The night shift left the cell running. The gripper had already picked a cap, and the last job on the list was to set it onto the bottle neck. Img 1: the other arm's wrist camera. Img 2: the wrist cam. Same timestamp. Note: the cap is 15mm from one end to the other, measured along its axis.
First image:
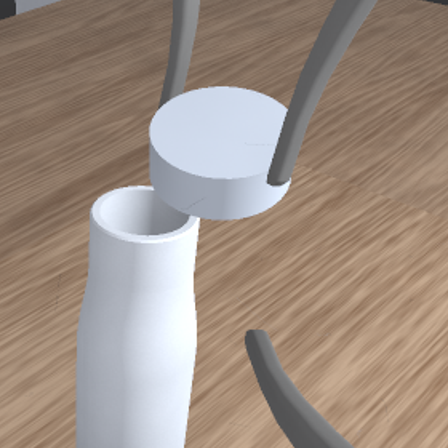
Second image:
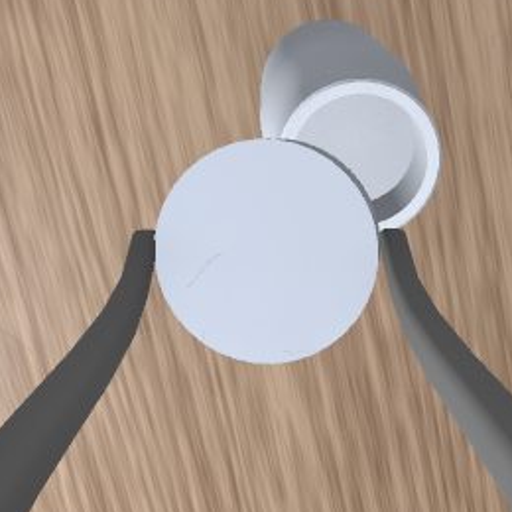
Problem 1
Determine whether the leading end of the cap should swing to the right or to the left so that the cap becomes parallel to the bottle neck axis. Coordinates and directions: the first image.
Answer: Left

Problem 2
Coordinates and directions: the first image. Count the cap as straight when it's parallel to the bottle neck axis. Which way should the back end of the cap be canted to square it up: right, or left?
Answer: It should be canted right.

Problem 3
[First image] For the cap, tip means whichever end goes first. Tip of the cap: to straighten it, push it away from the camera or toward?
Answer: Toward

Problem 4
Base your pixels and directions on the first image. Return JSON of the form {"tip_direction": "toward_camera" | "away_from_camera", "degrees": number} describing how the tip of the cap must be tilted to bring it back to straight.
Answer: {"tip_direction": "toward_camera", "degrees": 13}

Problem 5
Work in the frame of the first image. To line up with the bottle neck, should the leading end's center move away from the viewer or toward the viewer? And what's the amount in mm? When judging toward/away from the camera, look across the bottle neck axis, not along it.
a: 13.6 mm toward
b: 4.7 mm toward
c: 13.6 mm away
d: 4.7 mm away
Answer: d

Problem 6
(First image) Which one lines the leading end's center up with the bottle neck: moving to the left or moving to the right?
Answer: Left
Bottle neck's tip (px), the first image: [144, 211]
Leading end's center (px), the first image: [219, 172]
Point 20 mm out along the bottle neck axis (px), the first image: [148, 154]
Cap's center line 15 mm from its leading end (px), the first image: [223, 131]
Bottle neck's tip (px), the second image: [359, 161]
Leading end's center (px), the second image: [275, 242]
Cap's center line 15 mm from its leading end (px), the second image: [264, 252]
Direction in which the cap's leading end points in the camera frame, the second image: [0.17, -0.09, 0.98]
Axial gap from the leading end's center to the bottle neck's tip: 18.0 mm
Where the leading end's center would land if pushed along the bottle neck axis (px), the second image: [274, 218]
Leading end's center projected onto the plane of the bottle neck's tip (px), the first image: [212, 224]
